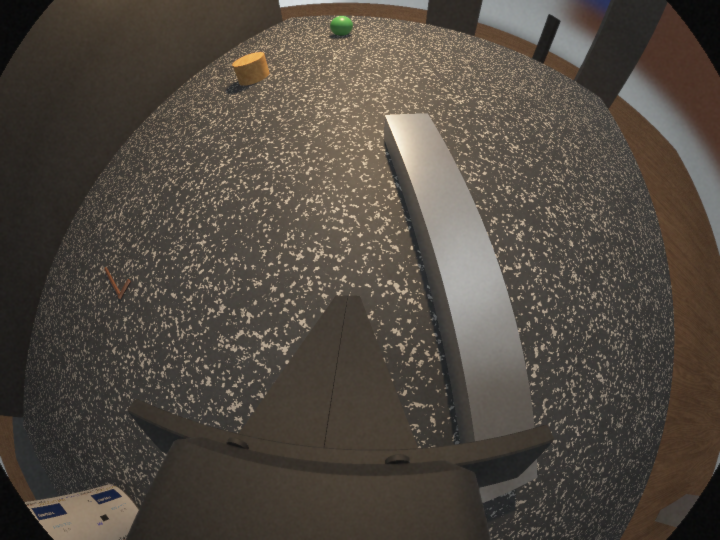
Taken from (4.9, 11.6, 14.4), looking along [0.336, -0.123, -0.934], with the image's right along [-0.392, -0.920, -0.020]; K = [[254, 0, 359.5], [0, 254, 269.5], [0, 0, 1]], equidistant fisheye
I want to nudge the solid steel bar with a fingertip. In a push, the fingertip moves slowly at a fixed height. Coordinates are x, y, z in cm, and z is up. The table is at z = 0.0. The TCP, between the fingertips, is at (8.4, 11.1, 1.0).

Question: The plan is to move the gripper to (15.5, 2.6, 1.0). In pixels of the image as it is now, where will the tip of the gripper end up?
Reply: (419, 165)

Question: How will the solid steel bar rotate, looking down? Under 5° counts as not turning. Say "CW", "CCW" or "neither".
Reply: CW

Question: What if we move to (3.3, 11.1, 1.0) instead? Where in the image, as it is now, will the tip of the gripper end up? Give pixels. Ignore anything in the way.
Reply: (386, 386)

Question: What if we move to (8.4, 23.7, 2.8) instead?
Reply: (149, 365)
